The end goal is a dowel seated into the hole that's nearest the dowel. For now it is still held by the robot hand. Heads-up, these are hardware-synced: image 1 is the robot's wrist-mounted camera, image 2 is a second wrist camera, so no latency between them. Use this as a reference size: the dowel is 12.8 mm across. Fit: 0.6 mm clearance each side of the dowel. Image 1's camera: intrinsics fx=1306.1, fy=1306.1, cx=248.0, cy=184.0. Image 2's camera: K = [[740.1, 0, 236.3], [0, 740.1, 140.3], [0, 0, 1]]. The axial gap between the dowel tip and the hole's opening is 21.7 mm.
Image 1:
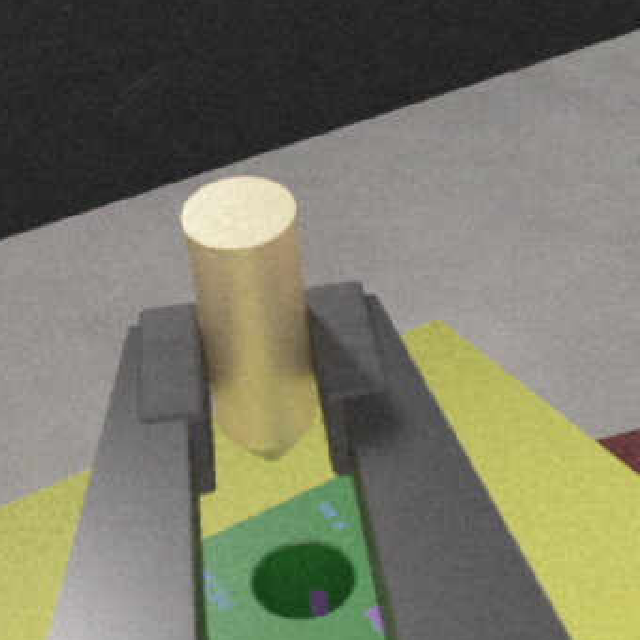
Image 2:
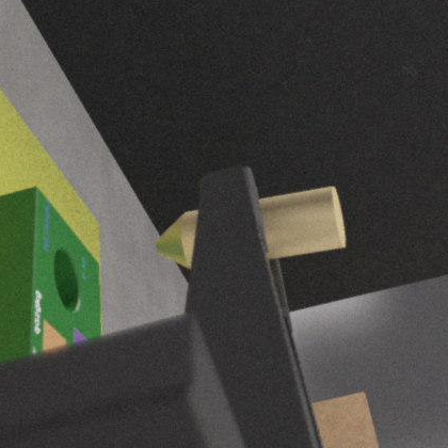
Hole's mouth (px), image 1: (303,578)
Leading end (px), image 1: (272,452)
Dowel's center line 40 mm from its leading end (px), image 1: (238,212)
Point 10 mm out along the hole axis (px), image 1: (296,523)
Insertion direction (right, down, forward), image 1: [0.11, 0.87, 0.48]
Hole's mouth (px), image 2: (67,280)
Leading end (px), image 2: (158,246)
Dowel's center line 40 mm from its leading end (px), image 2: (338,216)
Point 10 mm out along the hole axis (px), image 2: (110,269)
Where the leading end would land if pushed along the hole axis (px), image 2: (65,270)
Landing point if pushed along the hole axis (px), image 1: (288,574)
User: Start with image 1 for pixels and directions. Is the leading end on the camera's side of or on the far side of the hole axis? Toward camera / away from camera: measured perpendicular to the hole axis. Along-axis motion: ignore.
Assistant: Far side
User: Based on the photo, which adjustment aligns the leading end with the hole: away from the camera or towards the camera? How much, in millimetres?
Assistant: Towards, 1.1 mm
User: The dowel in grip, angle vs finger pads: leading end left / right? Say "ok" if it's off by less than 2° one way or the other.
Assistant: ok
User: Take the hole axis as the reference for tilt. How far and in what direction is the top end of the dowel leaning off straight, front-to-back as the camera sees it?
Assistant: 8° toward the camera
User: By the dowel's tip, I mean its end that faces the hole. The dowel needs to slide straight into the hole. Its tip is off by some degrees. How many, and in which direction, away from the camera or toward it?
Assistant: 8 degrees, away from the camera.
